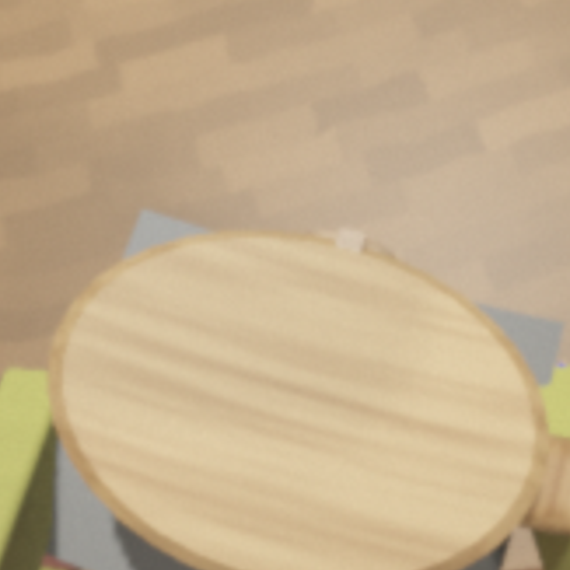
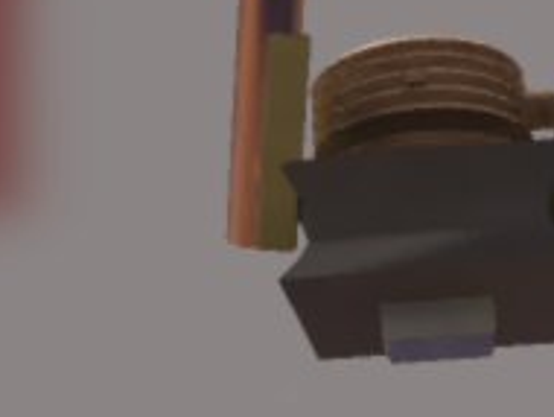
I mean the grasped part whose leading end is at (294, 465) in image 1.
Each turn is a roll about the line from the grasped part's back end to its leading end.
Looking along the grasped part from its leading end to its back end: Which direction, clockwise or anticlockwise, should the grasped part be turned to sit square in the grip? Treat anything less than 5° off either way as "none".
clockwise
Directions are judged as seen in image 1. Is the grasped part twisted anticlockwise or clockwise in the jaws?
clockwise
